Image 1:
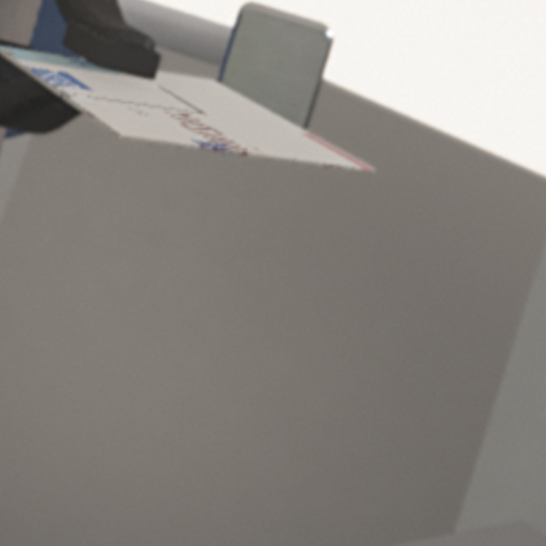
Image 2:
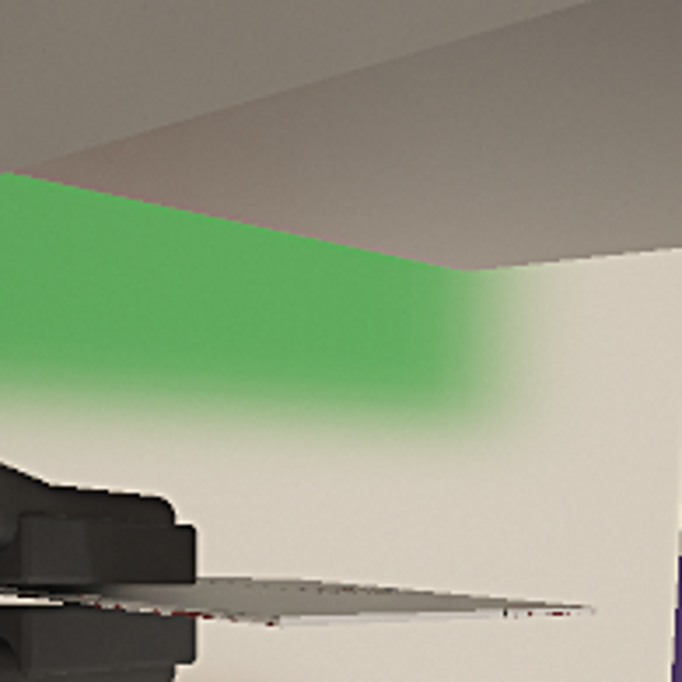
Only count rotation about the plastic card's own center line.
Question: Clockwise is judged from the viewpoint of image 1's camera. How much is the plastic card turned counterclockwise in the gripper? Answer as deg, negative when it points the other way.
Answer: 5
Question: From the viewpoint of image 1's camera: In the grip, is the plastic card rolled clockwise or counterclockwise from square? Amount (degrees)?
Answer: Counterclockwise, 5°
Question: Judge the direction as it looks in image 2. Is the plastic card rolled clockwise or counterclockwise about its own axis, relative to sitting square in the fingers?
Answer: Clockwise
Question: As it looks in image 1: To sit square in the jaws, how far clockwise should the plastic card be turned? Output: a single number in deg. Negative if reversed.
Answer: 5
